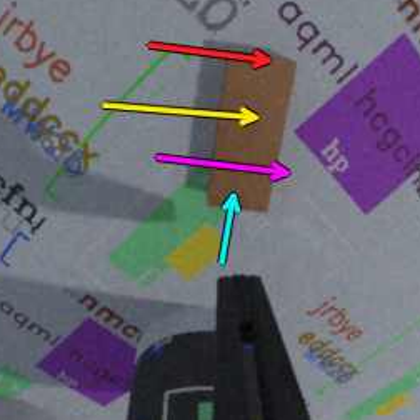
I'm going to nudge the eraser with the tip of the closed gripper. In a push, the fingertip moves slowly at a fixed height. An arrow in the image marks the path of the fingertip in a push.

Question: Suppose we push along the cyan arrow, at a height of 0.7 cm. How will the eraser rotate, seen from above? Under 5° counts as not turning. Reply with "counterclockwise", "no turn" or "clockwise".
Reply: no turn
